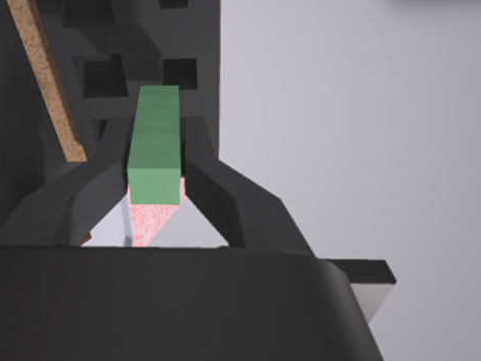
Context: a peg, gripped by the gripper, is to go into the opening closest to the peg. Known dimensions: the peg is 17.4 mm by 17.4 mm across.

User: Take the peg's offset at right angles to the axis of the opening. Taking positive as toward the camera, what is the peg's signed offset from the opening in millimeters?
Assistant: -9 mm
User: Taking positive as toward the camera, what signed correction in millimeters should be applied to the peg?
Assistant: +9 mm
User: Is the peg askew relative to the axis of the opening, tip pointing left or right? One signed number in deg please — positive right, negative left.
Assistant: -3.7
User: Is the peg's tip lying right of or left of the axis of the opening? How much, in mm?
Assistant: Left, 7 mm
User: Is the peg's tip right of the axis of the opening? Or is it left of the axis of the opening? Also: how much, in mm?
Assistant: Left, 7 mm
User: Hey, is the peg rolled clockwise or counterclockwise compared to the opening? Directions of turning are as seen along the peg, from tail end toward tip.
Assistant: Clockwise
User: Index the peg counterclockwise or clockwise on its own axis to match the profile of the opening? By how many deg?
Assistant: Counterclockwise, 4.1 degrees
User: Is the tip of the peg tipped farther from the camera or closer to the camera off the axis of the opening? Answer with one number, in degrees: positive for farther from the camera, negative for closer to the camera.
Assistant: 4.2
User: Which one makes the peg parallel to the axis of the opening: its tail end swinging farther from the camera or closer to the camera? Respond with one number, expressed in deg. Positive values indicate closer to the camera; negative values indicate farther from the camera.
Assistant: -4.2
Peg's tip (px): (160, 101)
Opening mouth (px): (178, 74)
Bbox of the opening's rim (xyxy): [158, 57, 197, 90]
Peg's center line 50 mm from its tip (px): (155, 177)
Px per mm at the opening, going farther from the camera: 1.8
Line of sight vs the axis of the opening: 31.5 degrees
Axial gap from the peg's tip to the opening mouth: 12 mm
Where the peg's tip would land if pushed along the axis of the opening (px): (162, 87)
